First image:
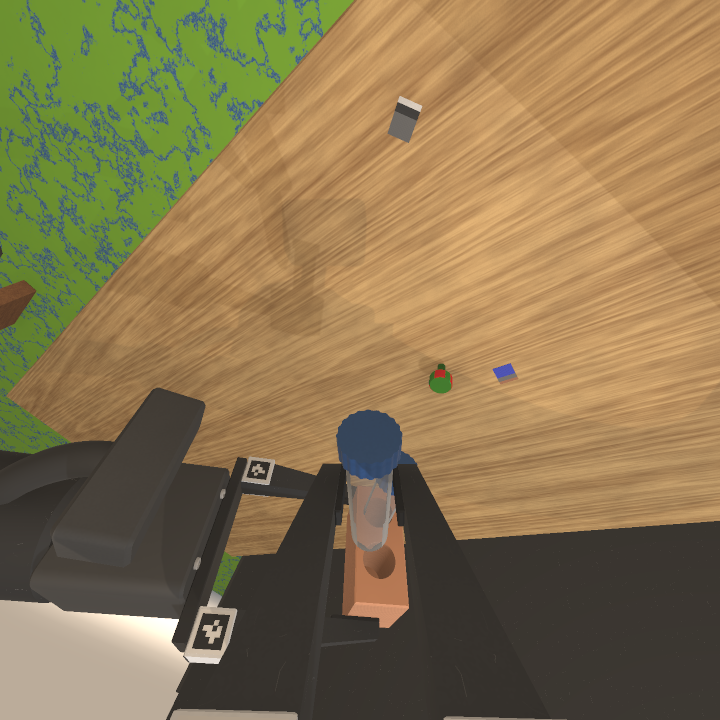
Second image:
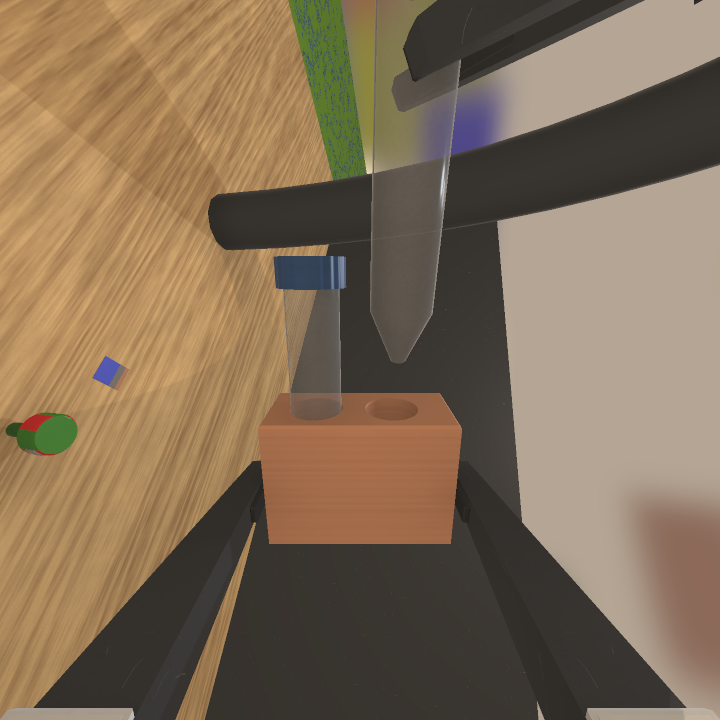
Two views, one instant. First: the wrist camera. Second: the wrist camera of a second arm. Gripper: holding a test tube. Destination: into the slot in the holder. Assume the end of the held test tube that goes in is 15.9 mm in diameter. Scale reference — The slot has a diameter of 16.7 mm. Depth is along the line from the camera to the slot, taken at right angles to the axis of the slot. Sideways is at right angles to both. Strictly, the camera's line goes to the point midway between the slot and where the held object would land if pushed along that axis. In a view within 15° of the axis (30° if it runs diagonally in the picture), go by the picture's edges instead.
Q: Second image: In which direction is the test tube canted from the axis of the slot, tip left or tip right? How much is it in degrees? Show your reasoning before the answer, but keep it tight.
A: Tip at (397, 360)
50 mm back along its center line: (411, 142)
If it were straight, that would be at (405, 153)
The difference has a component of 5.6 px right
At about 4.65 px/mm, that's 5.6 / 4.65 = 1.2 mm
Its rear end leans asin(1.2 / 50) = 1° that way, so its tip points left
Final answer: 1° left
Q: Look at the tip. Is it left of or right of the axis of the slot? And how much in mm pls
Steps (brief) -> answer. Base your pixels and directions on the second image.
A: Tip at (397, 360), slot at (391, 408)
Gap along the axis ≈ 18.5 mm
Pushed straight in, it lands at (395, 421)
Its miss has a component of 4.6 px right
Scale that way ≈ 3.3 px/mm
Offset = 4.6 / 3.3 = 1.4 mm
Final answer: 1.4 mm right
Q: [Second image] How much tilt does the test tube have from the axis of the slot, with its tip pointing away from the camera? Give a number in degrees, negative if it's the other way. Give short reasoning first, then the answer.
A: If it were straight, the test tube would be seen about 74° from end-on
It's seen about 63° from end-on
Its rear end leans 74 - 63 = 11° closer to the camera, so its tip points farther from the camera
Final answer: +11
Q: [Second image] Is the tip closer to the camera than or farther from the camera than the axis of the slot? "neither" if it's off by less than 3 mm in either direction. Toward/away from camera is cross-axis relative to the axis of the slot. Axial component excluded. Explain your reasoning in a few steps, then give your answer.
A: The second image: tip at (397, 360), slot at (391, 408)
The first image: tip at (369, 544), slot at (379, 559)
Let g be the gap along the axis, d the offset away from the second image's camera, and s the offset to the right in the second image
s ≈ 1.4 mm
In the second image it looks 13.2 mm out along the axis: 0.91 g + 0.42 d = 13.2
In the first image it looks -7.0 mm across the axis (right is positive): 0.89 d + 0.46 s = -7.0
Solving: g = 18.5 mm, d = -8.6 mm
Final answer: Closer
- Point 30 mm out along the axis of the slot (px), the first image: (393, 535)
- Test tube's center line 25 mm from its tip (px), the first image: (369, 520)
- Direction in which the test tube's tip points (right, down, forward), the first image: [0.02, 0.77, 0.64]
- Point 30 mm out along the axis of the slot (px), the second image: (394, 314)
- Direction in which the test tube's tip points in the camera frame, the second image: [0.00, 0.89, 0.46]
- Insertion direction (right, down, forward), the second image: [0.00, 0.96, 0.28]
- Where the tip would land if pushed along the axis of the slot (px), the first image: (362, 559)
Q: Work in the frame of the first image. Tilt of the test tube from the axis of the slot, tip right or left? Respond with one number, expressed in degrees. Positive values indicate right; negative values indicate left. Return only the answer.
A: +10
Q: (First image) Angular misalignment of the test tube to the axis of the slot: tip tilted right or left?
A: Right
